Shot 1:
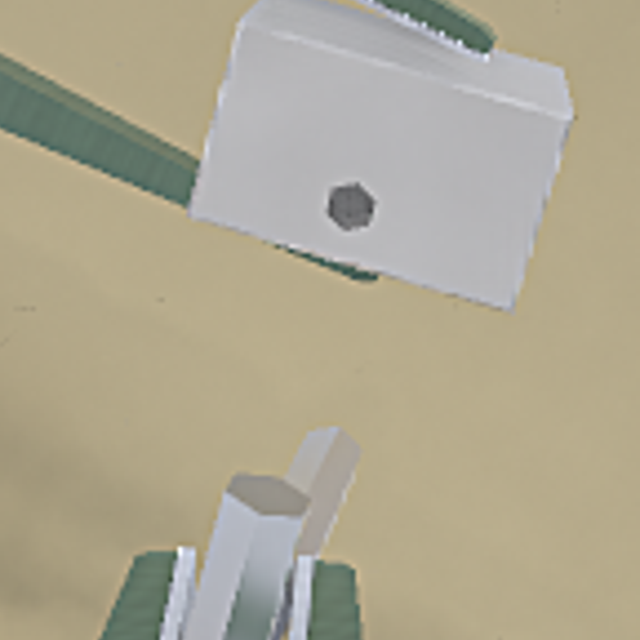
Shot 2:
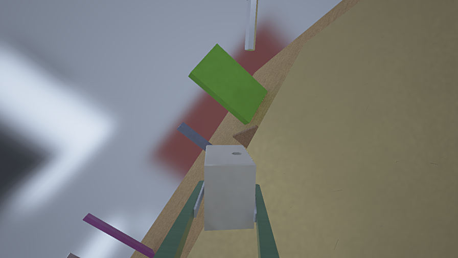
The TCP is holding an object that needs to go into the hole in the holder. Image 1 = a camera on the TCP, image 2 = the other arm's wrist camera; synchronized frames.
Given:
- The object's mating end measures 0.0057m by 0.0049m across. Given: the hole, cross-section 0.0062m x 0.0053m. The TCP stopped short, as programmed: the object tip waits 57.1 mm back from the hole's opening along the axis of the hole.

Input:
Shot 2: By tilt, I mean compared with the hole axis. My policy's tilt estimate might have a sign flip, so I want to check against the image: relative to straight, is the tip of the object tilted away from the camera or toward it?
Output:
The tip is tilted away from the camera.
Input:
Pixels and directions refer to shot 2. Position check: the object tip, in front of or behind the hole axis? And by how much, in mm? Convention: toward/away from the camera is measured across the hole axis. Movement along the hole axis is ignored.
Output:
5.7 mm behind
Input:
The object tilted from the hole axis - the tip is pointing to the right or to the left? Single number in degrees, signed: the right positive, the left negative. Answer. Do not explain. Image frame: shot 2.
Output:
-1.9
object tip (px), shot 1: (331, 453)
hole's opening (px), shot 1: (350, 207)
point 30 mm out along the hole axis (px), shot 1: (327, 279)
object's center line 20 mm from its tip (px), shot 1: (285, 552)
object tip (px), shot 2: (249, 50)
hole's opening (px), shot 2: (236, 153)
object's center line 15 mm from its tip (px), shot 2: (251, 20)
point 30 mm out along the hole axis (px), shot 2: (238, 99)
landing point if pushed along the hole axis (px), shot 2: (246, 151)
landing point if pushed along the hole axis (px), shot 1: (374, 269)
